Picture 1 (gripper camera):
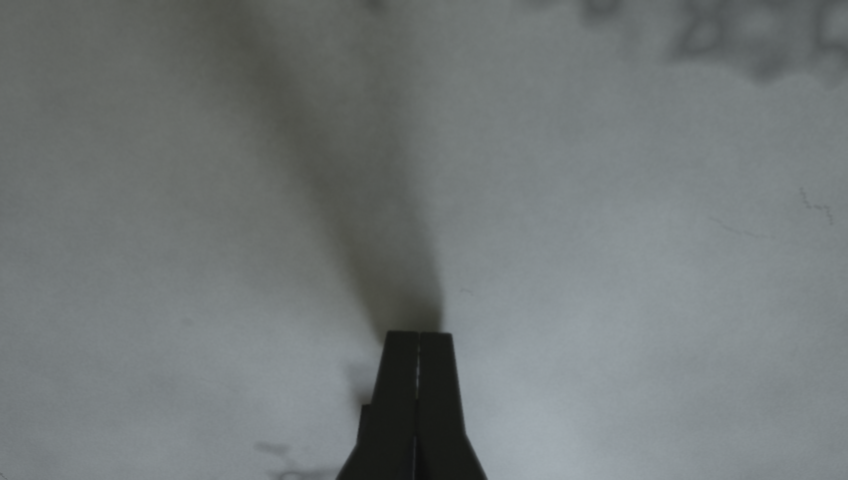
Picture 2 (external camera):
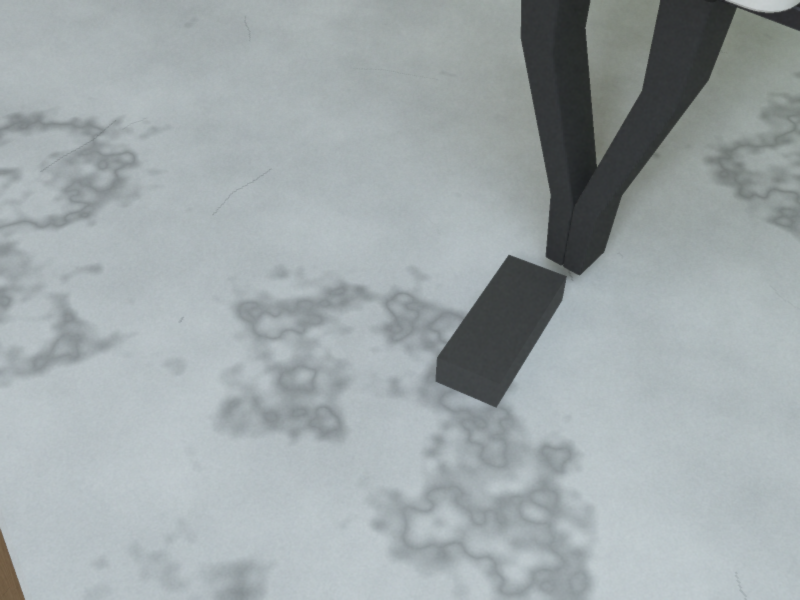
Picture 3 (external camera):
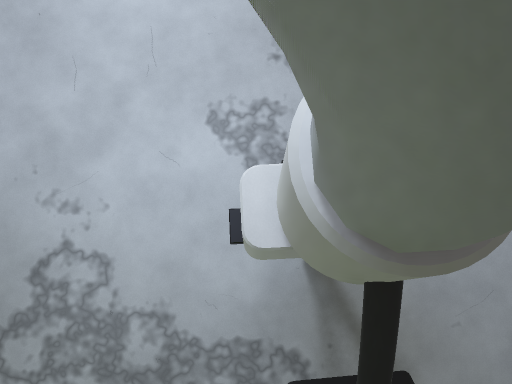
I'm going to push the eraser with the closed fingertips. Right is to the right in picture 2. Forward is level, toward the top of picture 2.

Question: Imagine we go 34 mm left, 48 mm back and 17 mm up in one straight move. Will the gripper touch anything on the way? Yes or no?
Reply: Yes
